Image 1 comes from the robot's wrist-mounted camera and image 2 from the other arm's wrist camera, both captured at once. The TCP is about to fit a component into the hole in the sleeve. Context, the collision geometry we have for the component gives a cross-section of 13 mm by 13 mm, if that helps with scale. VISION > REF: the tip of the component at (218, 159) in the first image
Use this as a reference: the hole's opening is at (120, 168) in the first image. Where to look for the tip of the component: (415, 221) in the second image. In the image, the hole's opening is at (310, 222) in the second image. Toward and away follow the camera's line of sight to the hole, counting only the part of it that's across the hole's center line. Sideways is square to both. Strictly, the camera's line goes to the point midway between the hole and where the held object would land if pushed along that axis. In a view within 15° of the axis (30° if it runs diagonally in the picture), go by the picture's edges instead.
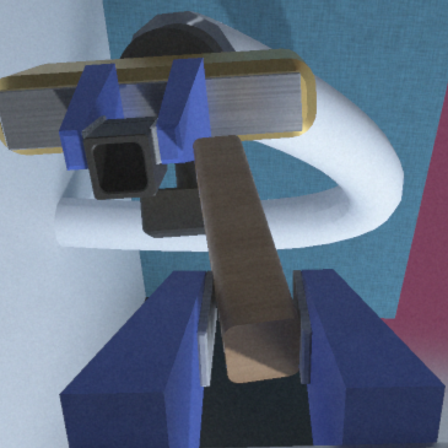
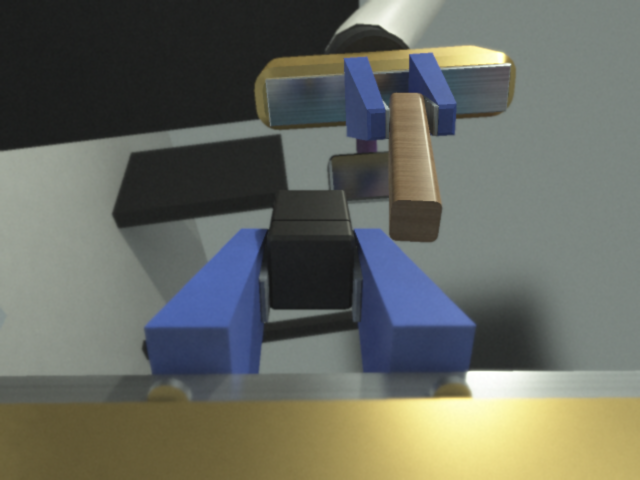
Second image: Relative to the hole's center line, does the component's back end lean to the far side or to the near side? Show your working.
Tip at (415, 221)
50 mm back along its center line: (408, 141)
If it were straight, that would be at (388, 167)
The difference has a component of 21.0 px to the near side
At about 2.78 px/mm, that's 21.0 / 2.78 = 7.6 mm
Its back end leans asin(7.6 / 50) = 9° that way, so its tip points to the far side
Final answer: Near side
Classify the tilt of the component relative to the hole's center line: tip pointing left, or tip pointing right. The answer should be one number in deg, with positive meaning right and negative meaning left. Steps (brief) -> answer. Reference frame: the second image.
Tip at (415, 221)
50 mm back along its center line: (408, 141)
If it were straight, that would be at (388, 167)
The difference has a component of 24.4 px right
At about 2.92 px/mm, that's 24.4 / 2.92 = 8.4 mm
Its back end leans asin(8.4 / 50) = 10° that way, so its tip points left
Final answer: -10
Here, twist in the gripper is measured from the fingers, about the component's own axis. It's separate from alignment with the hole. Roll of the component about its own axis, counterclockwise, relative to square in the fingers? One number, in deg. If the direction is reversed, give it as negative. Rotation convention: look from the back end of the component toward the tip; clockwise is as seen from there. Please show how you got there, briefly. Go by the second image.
Across its tip, its midline runs from (390, 220) to (440, 222)
Square in the fingers, that would run from (390, 221) to (440, 222)
So it's rolled about 2° counterclockwise
Final answer: 2
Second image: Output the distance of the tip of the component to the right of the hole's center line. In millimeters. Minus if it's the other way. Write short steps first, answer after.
Tip at (415, 221), hole at (310, 222)
Gap along the axis ≈ 3.3 mm
Pushed straight in, it lands at (417, 226)
Its miss has a component of 102.4 px right
Scale that way ≈ 3.93 px/mm
Offset = 102.4 / 3.93 = 26.1 mm
Final answer: 26.1
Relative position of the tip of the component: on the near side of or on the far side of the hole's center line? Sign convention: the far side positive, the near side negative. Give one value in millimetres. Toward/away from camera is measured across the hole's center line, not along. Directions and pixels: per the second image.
8.5
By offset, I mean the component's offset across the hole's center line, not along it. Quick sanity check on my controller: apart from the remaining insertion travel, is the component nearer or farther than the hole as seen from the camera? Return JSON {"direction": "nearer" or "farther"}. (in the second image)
{"direction": "farther"}
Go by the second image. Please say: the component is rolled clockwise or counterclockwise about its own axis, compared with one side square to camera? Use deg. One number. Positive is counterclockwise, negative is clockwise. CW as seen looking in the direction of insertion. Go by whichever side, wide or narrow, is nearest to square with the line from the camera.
9
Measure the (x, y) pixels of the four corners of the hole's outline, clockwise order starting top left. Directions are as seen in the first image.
(91, 145), (140, 141), (148, 189), (100, 193)
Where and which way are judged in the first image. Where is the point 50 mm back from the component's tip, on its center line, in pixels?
(242, 259)
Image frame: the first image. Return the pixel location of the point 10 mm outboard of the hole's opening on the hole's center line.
(113, 177)
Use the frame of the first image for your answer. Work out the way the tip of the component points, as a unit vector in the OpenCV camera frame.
[-0.18, -0.59, 0.78]
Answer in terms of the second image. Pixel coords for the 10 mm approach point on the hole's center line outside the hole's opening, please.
(310, 208)
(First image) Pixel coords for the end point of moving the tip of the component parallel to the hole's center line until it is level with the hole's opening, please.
(219, 156)
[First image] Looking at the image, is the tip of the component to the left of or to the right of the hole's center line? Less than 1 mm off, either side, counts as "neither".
Right
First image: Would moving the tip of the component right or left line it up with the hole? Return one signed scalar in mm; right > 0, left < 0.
-22.4
